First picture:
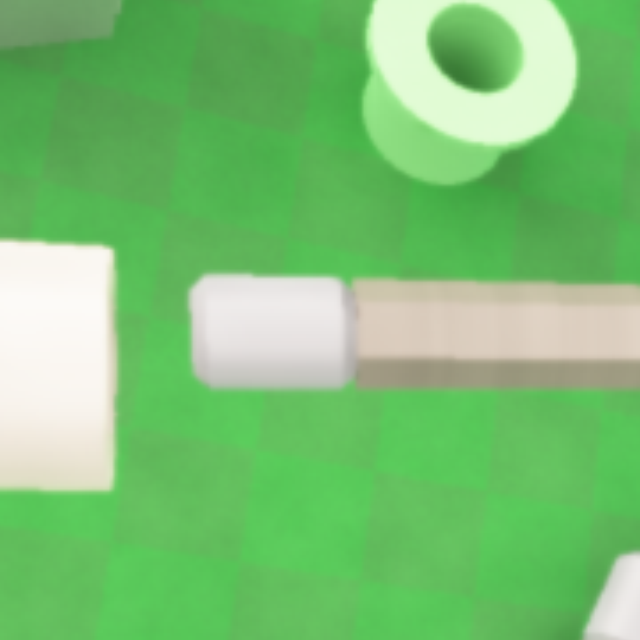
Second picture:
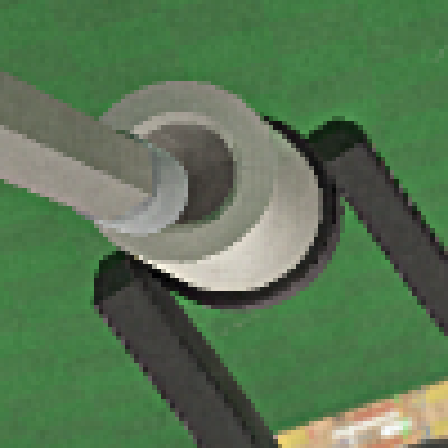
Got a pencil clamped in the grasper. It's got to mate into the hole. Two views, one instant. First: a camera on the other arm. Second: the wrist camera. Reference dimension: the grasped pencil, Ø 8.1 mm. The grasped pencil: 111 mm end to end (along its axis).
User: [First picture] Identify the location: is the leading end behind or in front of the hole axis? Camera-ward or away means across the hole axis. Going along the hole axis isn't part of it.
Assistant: In front
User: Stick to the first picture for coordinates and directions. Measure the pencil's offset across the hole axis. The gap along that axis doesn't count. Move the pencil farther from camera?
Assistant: Yes
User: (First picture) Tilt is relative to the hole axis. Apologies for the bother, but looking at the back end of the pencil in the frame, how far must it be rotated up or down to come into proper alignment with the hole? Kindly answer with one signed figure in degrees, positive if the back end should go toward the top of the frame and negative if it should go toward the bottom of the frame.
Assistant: -2°
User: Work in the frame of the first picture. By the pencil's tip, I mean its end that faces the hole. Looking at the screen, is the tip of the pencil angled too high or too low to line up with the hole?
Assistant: Too low
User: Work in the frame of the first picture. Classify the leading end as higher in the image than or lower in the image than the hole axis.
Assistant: Higher
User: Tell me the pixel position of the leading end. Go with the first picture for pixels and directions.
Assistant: (192, 332)
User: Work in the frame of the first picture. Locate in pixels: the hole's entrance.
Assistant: (110, 370)
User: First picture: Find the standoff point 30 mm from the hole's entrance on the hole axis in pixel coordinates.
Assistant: (535, 386)
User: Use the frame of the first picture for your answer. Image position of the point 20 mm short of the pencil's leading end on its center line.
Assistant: (477, 335)
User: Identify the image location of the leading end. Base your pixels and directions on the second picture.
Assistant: (144, 191)
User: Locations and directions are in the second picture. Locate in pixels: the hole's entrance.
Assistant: (178, 171)
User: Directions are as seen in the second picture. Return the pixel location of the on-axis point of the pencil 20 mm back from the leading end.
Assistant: (75, 160)
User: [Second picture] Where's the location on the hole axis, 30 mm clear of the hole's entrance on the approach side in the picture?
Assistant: (90, 109)
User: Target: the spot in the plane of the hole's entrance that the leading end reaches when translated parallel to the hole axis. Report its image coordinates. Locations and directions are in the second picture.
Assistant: (158, 200)
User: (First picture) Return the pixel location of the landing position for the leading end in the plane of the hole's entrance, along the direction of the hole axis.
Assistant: (110, 328)
